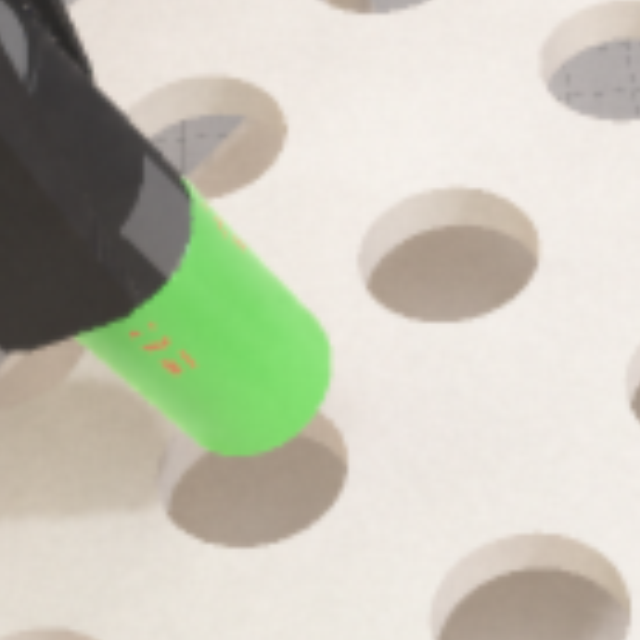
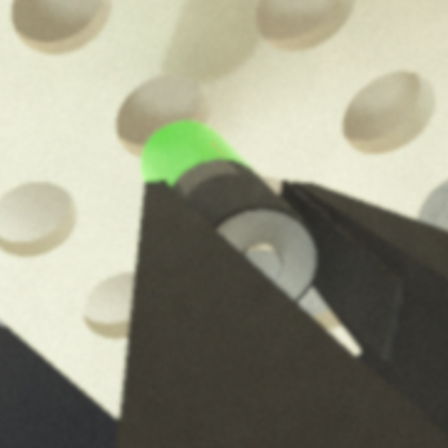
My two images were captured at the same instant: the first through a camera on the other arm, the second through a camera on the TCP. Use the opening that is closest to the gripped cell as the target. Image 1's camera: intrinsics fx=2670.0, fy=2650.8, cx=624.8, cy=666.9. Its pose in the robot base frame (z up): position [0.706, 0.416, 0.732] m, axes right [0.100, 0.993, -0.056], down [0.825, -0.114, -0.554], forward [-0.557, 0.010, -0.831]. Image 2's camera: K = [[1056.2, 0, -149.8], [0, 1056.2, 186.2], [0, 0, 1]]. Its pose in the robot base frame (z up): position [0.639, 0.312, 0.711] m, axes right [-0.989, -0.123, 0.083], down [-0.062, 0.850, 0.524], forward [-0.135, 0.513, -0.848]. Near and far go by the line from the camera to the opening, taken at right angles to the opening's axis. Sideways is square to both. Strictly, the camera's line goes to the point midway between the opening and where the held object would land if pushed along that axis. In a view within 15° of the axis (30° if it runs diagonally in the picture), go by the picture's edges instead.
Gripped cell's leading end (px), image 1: (253, 377)
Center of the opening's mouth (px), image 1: (252, 470)
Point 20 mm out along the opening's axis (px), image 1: (208, 316)
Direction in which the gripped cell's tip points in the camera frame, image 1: [0.28, 0.29, 0.91]
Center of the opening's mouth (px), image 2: (162, 118)
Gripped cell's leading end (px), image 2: (184, 163)
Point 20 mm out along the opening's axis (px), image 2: (205, 177)
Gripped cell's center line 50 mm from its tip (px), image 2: (258, 262)
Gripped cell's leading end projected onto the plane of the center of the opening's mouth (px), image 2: (160, 129)
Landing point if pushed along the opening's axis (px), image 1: (276, 465)

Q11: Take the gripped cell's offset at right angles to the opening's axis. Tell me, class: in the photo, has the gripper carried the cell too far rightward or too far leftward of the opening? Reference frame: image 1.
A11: It has carried it too far rightward.

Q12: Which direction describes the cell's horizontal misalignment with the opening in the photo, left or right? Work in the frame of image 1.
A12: Right

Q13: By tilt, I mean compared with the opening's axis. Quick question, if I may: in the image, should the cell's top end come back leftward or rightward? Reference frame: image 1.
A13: It should come back 17° rightward.

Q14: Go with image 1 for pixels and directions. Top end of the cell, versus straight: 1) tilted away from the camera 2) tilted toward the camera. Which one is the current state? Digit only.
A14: 2

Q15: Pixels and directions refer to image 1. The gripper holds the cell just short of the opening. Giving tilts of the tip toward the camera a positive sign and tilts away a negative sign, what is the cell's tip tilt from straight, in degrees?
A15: -11°
